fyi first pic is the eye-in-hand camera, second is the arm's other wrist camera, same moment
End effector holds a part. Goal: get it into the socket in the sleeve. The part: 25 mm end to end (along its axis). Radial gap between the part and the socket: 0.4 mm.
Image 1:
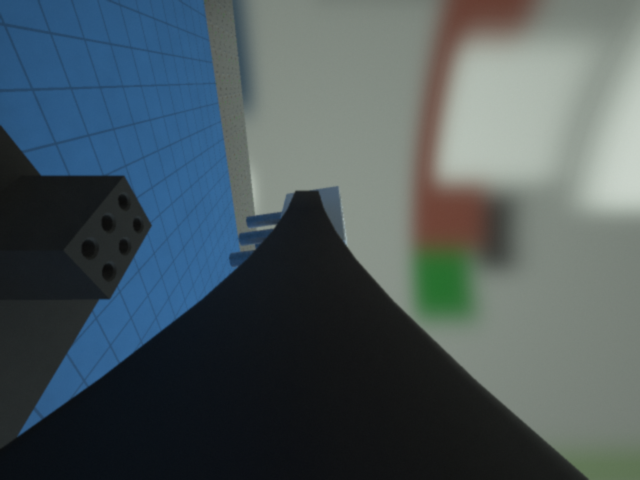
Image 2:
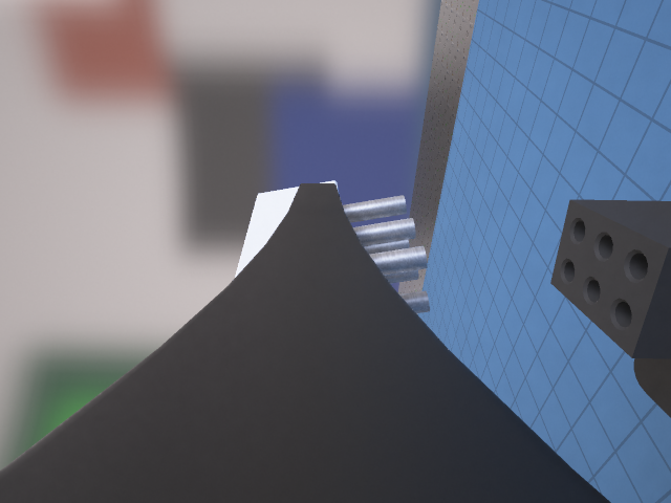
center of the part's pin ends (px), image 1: (246, 252)
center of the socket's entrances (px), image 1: (117, 235)
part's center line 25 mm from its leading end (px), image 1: (346, 239)
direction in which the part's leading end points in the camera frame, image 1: [-0.98, 0.13, 0.12]
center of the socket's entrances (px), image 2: (597, 269)
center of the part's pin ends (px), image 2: (415, 249)
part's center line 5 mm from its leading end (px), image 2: (384, 254)
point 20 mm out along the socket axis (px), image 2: (476, 267)
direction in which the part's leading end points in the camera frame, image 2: [0.98, -0.16, -0.08]
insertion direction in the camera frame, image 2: [1.00, 0.02, -0.01]
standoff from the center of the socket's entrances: 0.0310 m
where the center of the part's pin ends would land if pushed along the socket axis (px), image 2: (611, 253)
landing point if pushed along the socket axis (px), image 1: (120, 252)
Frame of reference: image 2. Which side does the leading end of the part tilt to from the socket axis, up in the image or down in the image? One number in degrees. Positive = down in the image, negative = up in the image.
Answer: -9.9
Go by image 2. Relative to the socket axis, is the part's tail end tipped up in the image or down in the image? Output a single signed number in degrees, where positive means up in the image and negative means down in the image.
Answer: -9.9
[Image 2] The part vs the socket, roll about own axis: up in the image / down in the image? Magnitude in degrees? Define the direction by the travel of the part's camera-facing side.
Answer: down, 12.0°
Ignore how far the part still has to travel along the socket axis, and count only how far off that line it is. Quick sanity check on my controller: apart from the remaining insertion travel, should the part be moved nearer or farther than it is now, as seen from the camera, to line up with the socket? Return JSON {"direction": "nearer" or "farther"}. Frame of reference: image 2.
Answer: {"direction": "farther"}
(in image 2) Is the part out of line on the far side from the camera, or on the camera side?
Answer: On the camera side, 3.7 mm.
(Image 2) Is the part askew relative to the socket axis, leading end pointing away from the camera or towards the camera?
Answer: towards
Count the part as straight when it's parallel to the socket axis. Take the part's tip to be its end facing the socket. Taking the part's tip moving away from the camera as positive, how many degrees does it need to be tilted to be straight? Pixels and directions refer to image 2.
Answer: 3.9°
